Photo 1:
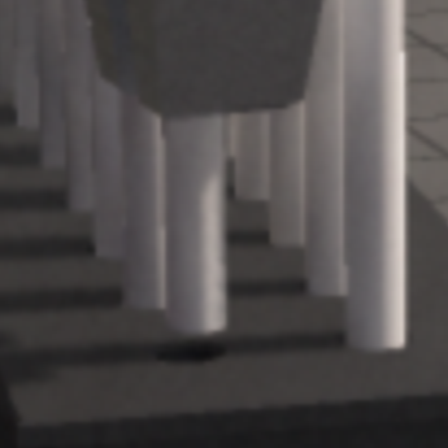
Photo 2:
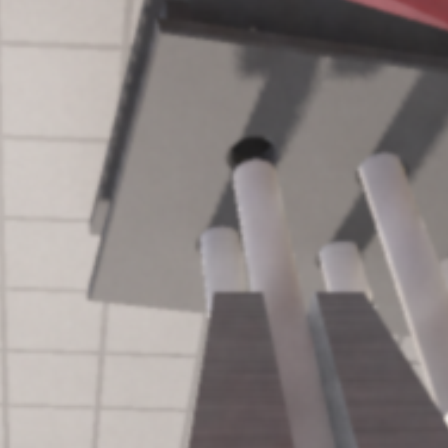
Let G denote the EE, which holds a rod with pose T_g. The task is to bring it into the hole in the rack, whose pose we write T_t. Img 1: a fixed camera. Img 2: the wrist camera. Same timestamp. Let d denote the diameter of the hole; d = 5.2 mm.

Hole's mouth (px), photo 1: (187, 351)
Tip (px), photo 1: (196, 324)
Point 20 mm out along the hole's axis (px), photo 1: (182, 112)
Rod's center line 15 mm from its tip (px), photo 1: (192, 145)
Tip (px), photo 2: (254, 175)
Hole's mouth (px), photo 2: (253, 155)
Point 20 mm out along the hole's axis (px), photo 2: (281, 304)
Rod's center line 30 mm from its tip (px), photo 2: (302, 433)
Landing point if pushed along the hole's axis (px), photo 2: (252, 160)
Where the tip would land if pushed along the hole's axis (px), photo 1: (196, 350)
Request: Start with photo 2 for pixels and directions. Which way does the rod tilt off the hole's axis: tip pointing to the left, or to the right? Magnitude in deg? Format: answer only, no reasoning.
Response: 0°
